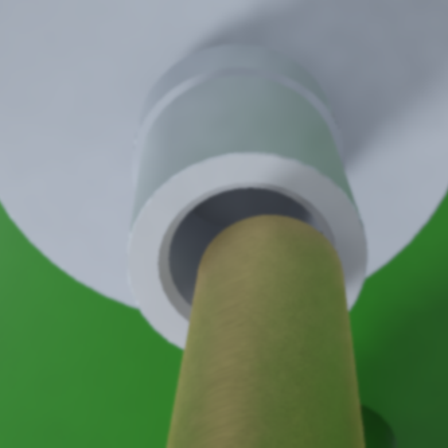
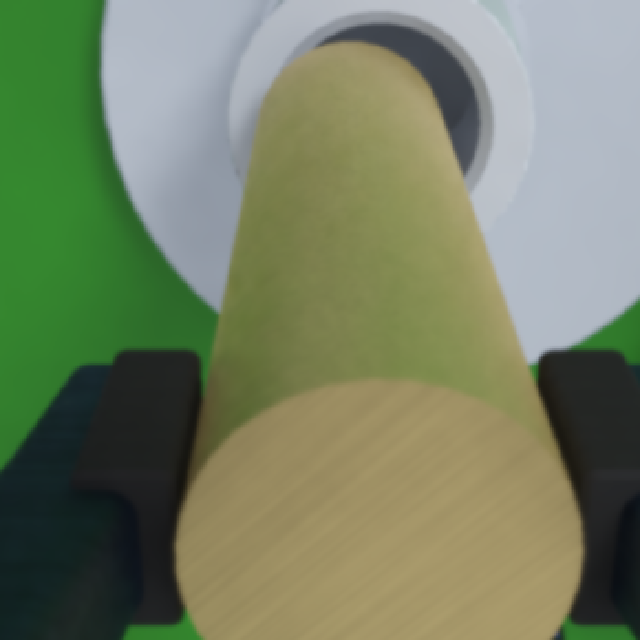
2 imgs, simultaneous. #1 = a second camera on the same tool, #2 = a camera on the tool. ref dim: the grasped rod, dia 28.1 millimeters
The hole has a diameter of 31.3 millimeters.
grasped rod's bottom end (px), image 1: [270, 281]
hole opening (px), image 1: [248, 263]
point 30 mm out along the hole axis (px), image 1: [257, 355]
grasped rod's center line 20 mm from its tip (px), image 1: [269, 339]
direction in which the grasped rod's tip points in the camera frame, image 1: [0.00, -0.34, 0.94]
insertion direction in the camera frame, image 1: [-0.08, -0.37, 0.93]
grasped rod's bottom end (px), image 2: [348, 137]
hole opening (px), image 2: [378, 129]
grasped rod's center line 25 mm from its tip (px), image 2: [352, 184]
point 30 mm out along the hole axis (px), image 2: [367, 183]
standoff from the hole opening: 5.0 mm
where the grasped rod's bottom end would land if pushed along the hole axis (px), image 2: [351, 129]
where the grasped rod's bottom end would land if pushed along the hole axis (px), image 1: [269, 268]
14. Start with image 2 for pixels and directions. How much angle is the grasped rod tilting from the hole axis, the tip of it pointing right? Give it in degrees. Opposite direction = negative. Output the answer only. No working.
-5
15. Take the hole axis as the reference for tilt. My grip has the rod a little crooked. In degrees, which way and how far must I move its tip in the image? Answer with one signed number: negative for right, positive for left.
-5°
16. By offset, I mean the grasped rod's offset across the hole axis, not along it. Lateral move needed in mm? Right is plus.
4.2 mm
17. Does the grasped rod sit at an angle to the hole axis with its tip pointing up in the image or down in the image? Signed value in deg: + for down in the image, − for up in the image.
0
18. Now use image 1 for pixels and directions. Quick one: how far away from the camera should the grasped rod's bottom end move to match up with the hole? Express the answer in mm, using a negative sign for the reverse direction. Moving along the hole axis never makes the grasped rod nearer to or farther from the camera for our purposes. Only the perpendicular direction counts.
-1.5
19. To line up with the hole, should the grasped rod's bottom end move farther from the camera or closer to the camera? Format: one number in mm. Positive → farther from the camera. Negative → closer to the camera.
-1.5
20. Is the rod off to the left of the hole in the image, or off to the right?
It's off to the right.
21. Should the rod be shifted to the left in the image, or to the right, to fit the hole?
It should be shifted to the left.
